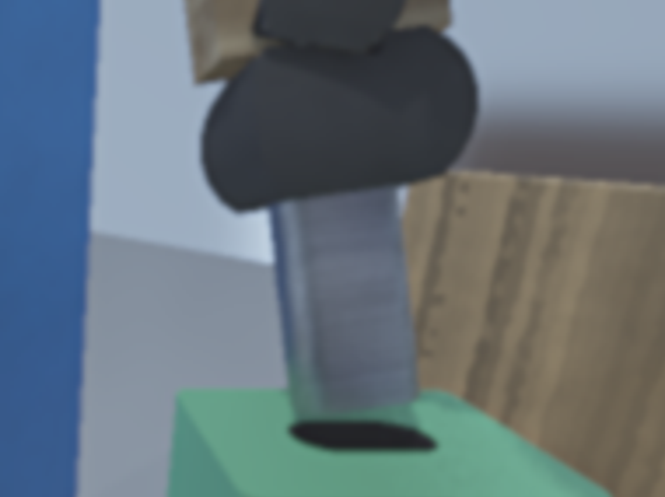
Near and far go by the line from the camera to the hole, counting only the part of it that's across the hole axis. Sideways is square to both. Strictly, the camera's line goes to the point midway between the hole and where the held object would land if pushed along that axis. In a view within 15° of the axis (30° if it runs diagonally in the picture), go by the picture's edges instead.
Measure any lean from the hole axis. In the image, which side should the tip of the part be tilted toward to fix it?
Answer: Left

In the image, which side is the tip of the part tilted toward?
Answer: Right

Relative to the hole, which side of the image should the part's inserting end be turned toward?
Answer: Left

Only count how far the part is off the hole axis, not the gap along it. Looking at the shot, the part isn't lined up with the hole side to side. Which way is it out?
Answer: Left

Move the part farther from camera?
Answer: No

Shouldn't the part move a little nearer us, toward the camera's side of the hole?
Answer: Yes

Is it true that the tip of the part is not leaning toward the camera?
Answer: No

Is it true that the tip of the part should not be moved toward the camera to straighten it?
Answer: Yes
